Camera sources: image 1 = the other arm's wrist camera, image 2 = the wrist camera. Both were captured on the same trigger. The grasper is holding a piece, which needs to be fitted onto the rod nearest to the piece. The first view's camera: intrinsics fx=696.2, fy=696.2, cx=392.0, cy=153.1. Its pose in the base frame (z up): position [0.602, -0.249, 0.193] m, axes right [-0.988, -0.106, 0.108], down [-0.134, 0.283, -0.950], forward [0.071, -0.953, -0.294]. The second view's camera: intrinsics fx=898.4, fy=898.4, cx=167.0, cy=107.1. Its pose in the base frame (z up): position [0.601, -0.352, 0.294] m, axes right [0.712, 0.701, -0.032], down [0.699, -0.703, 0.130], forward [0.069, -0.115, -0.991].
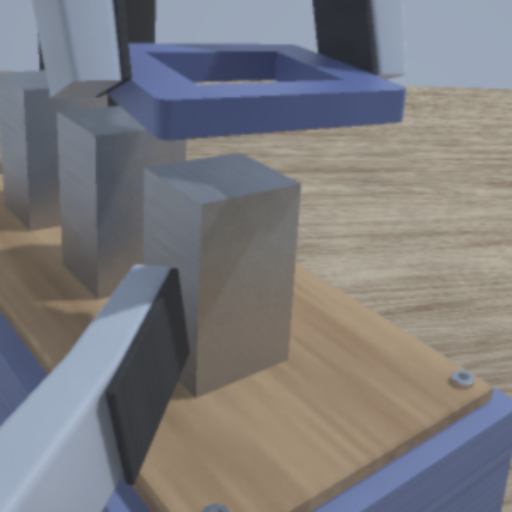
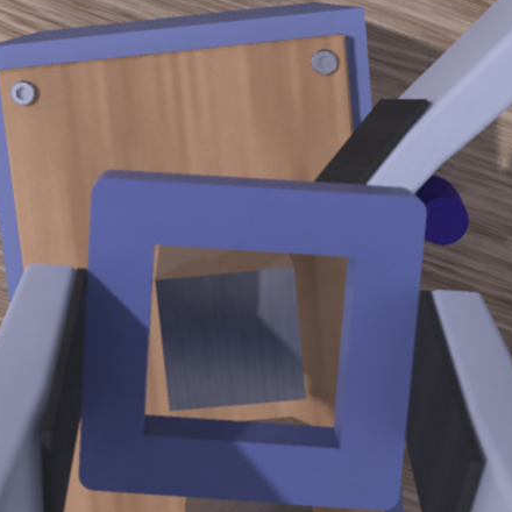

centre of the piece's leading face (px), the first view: [240, 98]
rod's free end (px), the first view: [222, 175]
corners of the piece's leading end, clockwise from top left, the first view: [84, 75], [292, 70], [407, 122], [158, 142]
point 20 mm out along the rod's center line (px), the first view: [226, 88]
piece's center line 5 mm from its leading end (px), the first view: [241, 74]
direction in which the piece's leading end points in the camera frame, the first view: [-0.11, 0.95, 0.29]
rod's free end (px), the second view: [230, 340]
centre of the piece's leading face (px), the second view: [245, 330]
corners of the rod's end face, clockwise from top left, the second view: [154, 280], [293, 267], [306, 399], [169, 411]
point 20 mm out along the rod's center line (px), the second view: [235, 388]
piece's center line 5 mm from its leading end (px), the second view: [247, 343]
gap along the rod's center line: 20.2 mm
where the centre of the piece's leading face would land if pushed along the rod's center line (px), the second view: [239, 288]
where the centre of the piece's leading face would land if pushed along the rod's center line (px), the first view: [236, 190]

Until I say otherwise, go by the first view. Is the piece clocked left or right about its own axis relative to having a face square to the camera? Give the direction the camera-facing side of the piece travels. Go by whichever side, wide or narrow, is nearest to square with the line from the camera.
right

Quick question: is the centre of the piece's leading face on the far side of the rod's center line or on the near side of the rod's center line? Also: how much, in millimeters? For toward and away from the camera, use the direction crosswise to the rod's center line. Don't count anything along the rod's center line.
9.3 mm to the near side

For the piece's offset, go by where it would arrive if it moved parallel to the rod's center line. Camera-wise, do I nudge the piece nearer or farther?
farther

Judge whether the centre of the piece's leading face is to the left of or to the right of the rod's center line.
right

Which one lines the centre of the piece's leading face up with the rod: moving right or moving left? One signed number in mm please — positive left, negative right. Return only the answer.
+3.1

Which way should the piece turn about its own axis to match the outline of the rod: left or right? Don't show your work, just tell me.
right
